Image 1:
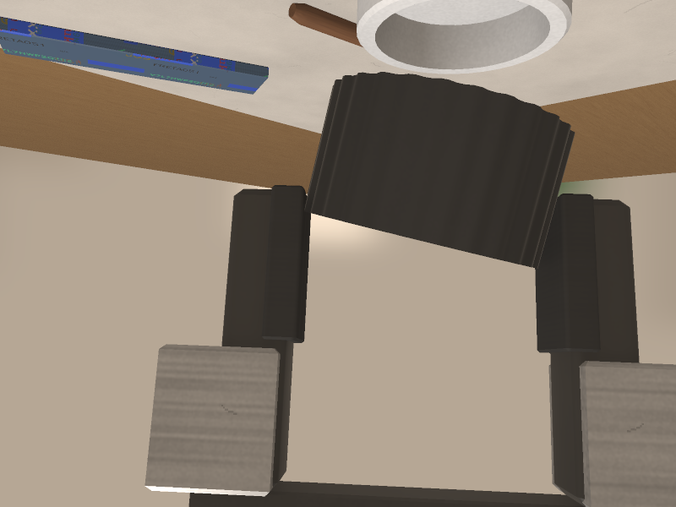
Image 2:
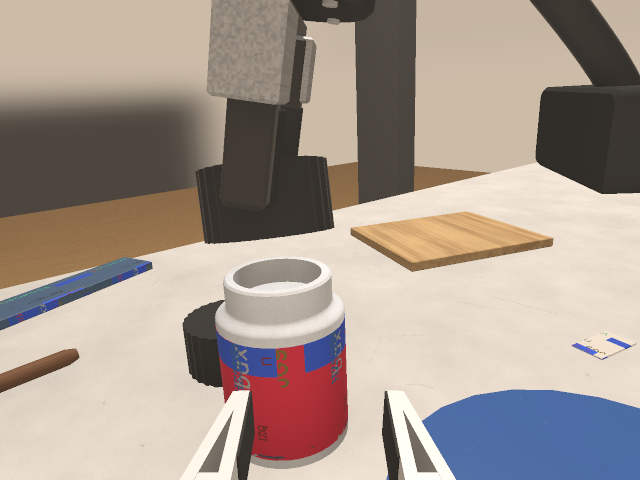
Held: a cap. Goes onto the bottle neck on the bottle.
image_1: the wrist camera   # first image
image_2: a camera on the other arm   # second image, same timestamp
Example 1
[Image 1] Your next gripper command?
Tilt the cap's back end 13° right and 3° toward the camera, pivoting on its leading end. Shift the cap 2 mm right and 2 mm toward the camera. Then guide it straight on.
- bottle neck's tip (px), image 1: (459, 38)
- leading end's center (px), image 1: (449, 115)
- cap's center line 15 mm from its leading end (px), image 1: (431, 183)
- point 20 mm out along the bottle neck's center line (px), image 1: (456, 132)
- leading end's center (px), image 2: (270, 234)
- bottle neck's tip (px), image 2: (277, 273)
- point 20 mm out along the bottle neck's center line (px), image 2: (273, 225)
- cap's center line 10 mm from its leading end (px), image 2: (267, 209)
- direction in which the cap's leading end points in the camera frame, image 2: [0.11, 0.99, 0.07]
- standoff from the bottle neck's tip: 16 mm
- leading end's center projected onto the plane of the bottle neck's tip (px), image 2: (273, 271)
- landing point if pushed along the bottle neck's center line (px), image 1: (451, 41)
